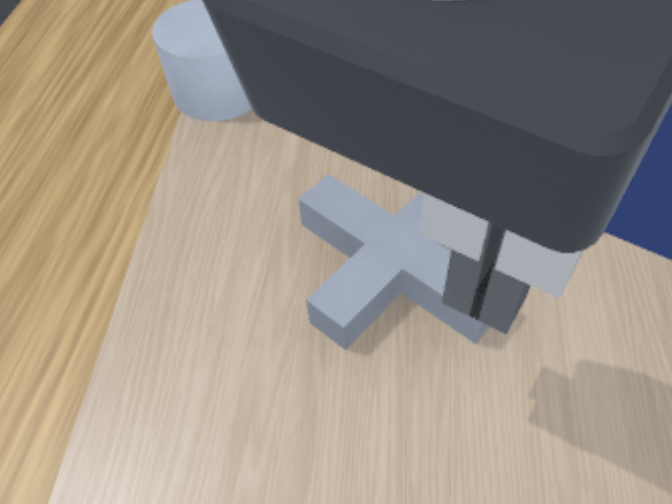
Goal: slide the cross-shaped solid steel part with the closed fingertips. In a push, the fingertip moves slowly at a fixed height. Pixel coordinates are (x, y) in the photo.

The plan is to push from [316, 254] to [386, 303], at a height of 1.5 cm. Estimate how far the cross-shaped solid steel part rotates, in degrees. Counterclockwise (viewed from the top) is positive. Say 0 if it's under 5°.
33
